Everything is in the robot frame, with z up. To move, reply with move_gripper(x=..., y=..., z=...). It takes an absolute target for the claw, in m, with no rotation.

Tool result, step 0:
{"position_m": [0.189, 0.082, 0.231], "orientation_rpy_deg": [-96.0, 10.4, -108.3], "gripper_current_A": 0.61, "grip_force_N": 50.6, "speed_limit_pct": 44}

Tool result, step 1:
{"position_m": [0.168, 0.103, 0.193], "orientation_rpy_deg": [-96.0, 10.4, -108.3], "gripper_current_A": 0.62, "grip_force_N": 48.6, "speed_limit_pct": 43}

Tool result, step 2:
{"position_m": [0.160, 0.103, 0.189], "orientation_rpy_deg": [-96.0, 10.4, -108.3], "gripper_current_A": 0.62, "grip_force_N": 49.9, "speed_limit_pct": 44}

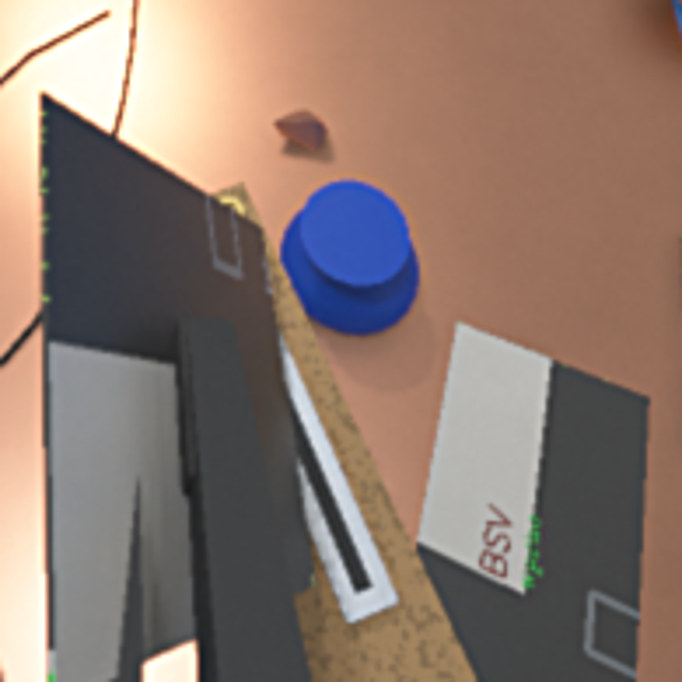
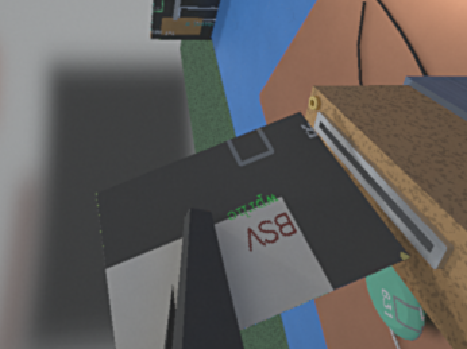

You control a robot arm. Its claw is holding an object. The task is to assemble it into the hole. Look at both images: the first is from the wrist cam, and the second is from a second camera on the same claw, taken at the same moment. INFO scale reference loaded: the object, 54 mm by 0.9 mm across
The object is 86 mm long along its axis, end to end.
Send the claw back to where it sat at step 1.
move_gripper(x=0.168, y=0.103, z=0.193)
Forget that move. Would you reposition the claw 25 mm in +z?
move_gripper(x=0.160, y=0.103, z=0.214)
